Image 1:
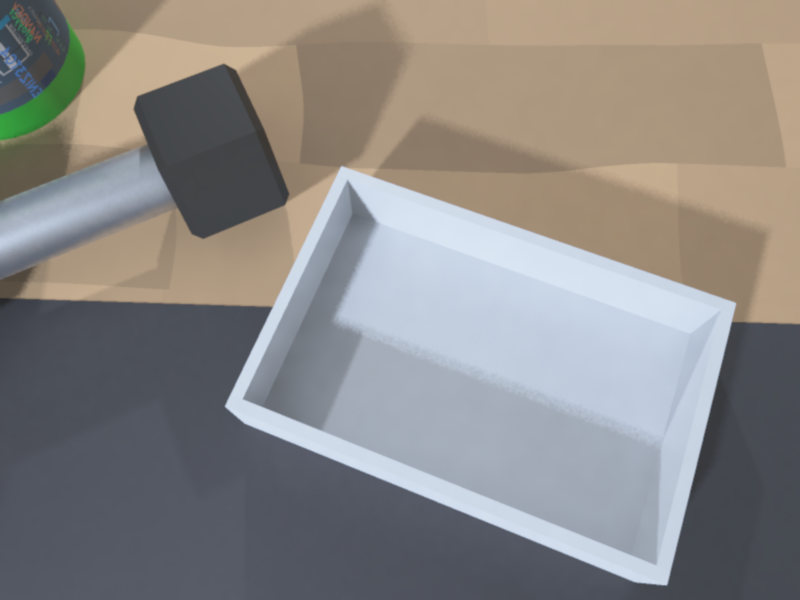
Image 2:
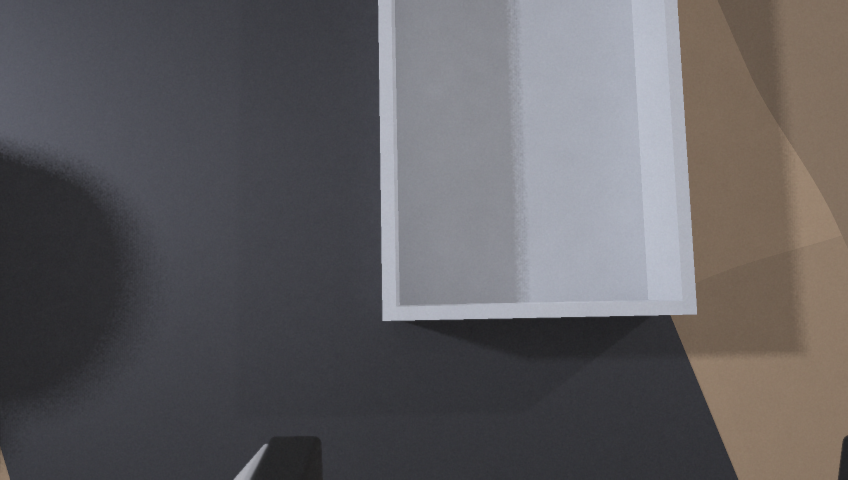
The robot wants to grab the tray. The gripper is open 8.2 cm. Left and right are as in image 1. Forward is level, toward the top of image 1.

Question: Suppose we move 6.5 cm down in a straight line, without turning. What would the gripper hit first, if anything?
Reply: Nothing
